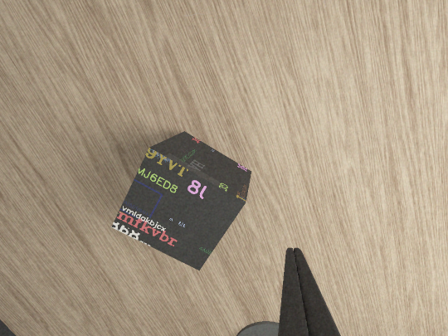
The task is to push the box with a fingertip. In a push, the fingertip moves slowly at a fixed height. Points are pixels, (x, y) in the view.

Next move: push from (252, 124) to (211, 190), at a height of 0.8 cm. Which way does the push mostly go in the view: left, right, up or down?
down

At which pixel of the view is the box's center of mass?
(191, 195)

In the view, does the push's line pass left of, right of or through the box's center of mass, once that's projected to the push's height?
Right of it

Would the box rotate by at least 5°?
Yes
